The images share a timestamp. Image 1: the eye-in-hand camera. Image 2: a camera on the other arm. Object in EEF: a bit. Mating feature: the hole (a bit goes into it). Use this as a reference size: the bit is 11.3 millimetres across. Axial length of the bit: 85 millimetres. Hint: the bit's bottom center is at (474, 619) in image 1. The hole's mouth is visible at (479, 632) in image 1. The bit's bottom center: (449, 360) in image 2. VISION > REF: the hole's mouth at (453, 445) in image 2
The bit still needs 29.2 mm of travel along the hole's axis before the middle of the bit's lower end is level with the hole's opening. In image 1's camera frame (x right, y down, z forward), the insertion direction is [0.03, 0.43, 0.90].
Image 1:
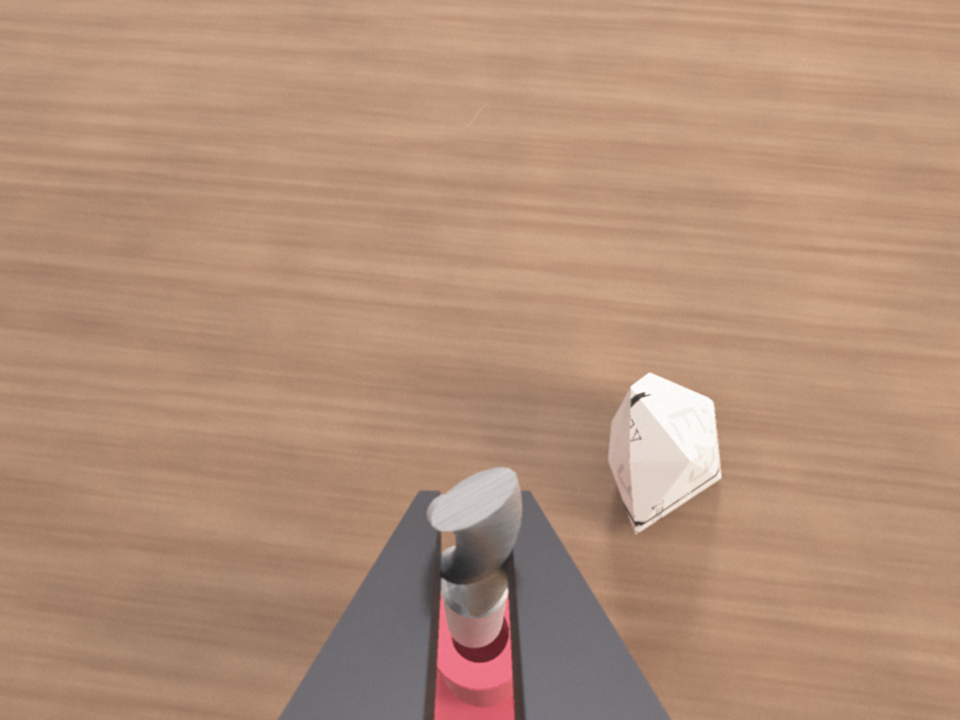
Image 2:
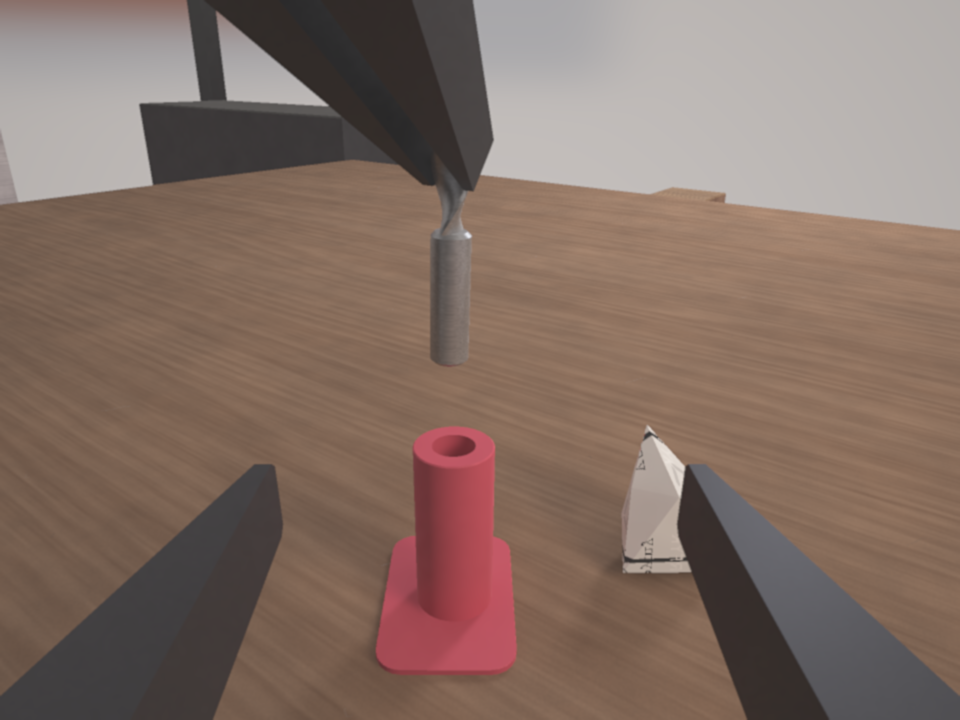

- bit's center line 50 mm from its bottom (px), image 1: (474, 566)
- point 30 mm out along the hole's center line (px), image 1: (476, 610)
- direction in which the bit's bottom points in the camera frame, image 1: [0.00, 0.43, 0.90]
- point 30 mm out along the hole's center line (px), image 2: (453, 356)
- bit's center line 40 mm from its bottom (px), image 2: (451, 224)
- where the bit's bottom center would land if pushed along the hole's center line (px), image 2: (449, 447)
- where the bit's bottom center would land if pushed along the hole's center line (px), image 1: (477, 639)

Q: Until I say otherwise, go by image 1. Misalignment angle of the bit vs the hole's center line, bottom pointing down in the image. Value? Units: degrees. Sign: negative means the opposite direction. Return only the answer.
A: 0

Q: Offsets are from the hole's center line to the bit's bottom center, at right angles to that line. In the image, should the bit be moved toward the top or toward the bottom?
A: Top

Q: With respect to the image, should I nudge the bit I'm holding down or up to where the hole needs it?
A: up

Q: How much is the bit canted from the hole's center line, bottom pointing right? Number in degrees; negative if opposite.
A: -1

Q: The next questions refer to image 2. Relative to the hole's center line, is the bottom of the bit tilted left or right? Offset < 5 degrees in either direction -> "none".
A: none

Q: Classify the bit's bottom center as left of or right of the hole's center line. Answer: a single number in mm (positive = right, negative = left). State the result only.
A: -1.2
